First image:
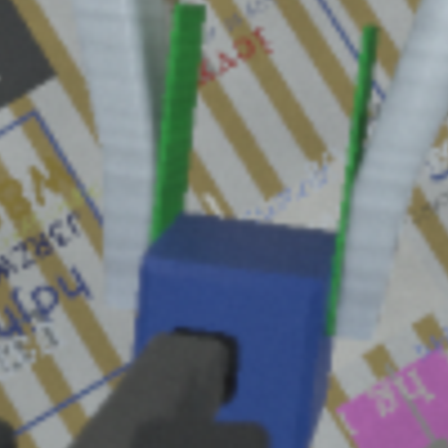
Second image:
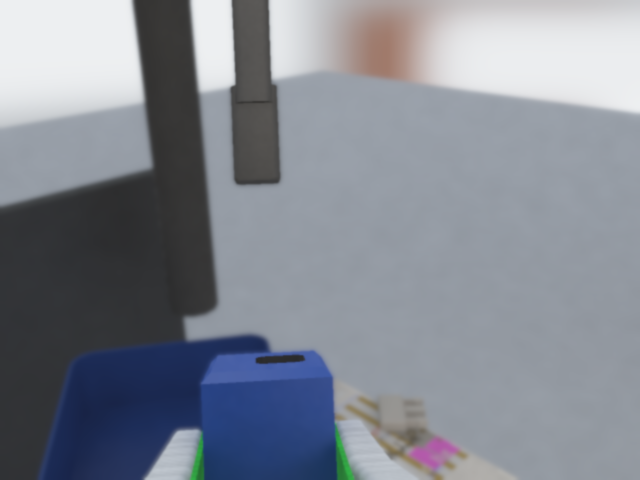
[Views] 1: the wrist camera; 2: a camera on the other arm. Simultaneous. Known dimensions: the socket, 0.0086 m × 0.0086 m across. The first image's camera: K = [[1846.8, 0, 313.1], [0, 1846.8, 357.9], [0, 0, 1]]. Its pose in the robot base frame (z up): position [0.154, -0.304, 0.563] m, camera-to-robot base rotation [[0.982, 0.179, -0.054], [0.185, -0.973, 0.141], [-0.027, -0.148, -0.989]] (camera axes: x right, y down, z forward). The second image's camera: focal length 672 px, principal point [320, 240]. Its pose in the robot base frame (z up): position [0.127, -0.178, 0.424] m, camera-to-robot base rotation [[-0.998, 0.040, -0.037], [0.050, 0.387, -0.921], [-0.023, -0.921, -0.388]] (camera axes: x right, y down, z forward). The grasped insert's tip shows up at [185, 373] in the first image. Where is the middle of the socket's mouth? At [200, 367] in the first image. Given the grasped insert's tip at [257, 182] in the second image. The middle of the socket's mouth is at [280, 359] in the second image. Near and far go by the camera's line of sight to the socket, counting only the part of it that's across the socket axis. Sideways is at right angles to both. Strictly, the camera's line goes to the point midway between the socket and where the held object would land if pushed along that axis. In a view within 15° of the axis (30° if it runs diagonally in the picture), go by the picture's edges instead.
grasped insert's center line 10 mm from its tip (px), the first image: [167, 402]
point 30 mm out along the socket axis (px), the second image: [273, 186]
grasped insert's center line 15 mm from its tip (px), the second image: [254, 90]
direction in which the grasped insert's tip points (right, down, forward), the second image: [0.04, 1.00, -0.02]
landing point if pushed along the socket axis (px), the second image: [264, 367]
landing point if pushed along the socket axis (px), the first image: [231, 300]
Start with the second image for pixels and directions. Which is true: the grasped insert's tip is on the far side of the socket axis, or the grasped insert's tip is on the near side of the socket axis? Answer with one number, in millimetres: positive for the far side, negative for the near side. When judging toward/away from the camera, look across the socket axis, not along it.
-8.0
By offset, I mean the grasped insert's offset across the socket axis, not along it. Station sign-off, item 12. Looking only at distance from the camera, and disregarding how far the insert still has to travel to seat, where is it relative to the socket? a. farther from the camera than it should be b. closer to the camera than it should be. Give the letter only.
b
